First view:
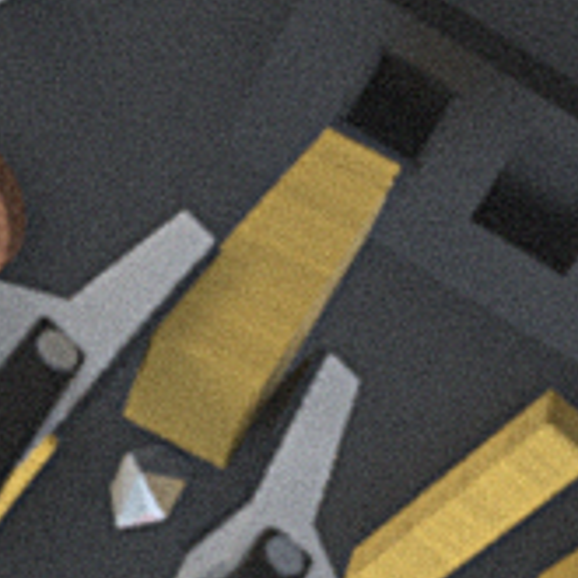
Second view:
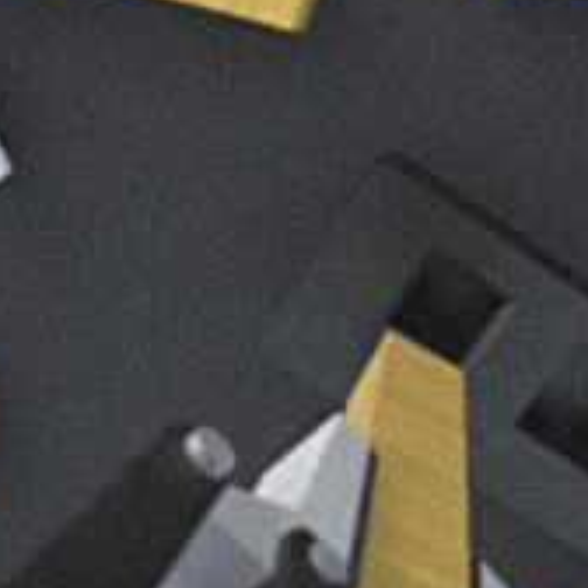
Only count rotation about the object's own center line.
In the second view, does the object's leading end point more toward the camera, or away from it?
Away
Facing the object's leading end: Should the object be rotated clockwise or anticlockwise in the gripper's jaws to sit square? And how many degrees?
20° anticlockwise
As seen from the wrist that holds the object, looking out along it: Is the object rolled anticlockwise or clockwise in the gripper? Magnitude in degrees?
20° anticlockwise
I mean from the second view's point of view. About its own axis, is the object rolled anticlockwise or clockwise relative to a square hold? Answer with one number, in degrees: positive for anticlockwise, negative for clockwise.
20
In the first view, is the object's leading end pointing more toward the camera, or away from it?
Away
